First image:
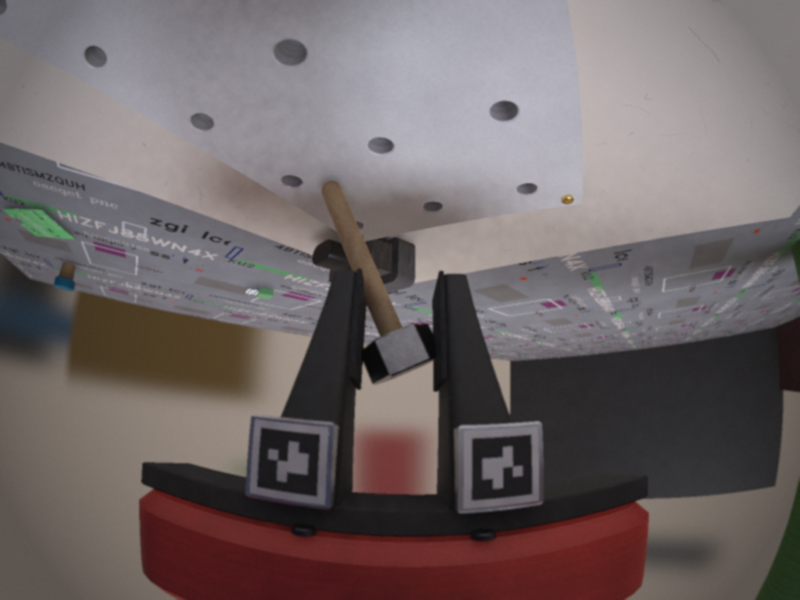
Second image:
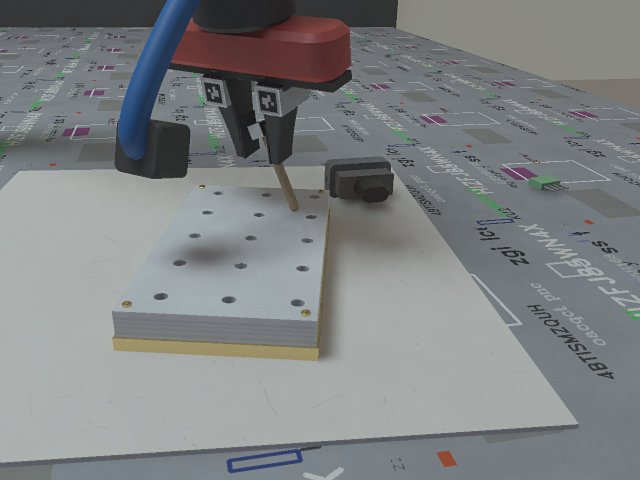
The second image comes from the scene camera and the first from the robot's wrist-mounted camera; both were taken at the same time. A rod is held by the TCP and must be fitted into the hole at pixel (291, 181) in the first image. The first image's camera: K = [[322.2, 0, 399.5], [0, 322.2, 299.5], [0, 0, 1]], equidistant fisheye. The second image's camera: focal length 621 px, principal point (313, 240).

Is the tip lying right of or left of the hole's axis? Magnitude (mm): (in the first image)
right, 12 mm
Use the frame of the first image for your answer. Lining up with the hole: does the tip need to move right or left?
left
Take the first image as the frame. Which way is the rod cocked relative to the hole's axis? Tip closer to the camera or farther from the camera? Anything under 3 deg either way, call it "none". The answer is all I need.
farther
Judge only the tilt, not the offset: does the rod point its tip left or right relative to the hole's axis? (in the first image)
left
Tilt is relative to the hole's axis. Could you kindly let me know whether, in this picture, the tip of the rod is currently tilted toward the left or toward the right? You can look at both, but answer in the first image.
The tip is tilted toward the left.
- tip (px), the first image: (328, 183)
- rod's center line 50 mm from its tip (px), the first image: (389, 328)
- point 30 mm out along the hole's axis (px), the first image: (275, 269)
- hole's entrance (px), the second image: (311, 216)
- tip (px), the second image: (296, 211)
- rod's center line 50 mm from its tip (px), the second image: (267, 138)
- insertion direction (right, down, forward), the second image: [-0.02, 0.91, 0.42]
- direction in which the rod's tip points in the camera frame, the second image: [0.36, 0.91, 0.21]
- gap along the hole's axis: 0 mm
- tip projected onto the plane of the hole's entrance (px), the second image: (296, 212)
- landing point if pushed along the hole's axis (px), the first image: (328, 182)
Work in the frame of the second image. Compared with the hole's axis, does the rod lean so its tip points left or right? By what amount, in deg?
right, 22 deg
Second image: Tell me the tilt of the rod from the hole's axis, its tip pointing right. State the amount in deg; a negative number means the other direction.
+22
